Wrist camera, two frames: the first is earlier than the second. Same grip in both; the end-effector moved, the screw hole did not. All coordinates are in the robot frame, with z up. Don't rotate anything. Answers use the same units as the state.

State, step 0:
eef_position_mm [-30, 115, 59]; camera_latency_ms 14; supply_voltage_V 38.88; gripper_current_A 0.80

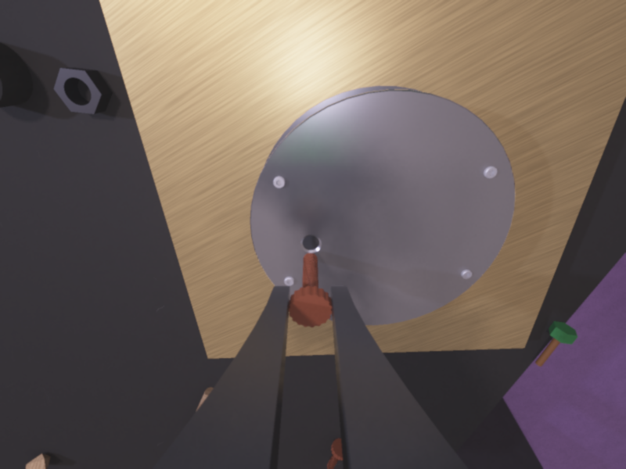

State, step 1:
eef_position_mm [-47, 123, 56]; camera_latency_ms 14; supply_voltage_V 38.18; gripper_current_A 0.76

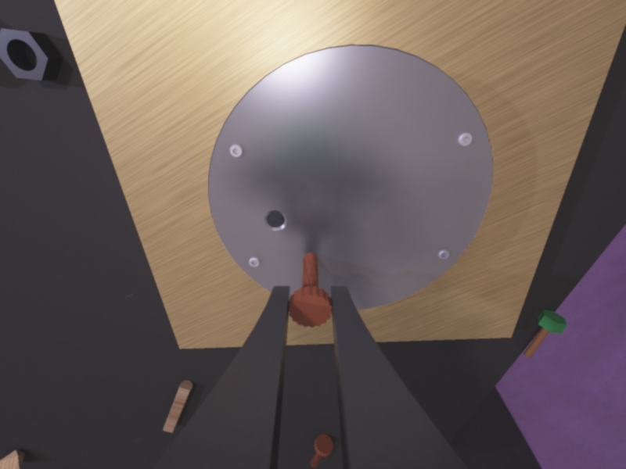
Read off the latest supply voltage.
38.18 V
